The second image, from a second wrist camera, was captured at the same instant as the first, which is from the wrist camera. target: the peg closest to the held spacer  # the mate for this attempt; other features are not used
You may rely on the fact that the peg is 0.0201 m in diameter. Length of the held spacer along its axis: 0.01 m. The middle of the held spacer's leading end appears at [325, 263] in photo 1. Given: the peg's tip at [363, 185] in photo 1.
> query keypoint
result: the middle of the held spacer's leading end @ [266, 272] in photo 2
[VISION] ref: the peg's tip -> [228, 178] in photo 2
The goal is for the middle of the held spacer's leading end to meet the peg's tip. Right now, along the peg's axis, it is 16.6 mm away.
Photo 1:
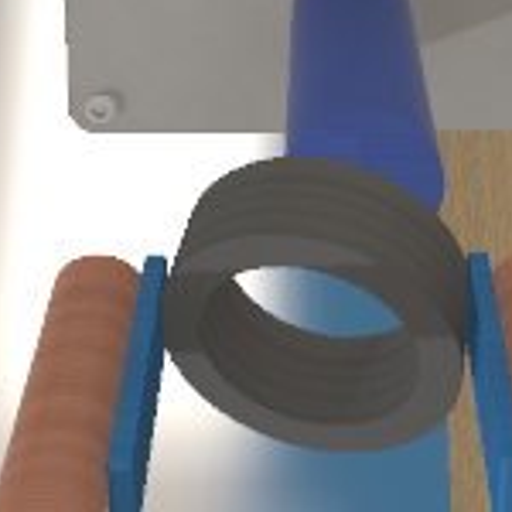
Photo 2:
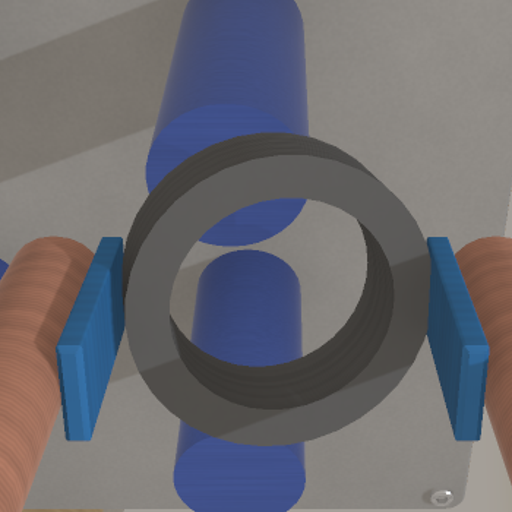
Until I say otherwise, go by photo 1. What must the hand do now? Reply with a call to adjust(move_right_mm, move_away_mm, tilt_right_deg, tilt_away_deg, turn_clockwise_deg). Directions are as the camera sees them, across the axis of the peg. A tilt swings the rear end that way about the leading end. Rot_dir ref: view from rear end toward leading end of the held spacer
adjust(4.8, 2.2, 12, -14, 0)
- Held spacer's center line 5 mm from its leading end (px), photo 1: [316, 305]
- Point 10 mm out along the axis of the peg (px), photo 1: [367, 238]
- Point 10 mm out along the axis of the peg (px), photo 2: [224, 223]
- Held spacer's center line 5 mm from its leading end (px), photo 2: [275, 289]
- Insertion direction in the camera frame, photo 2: [0.00, -0.54, 0.84]
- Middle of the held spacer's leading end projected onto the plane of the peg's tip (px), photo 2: [268, 192]
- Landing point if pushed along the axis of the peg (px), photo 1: [324, 170]
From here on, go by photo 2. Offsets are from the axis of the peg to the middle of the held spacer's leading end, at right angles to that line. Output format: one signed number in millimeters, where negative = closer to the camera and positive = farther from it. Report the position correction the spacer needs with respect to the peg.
-1.6
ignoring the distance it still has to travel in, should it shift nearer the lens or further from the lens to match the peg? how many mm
nearer the lens, 1.6 mm
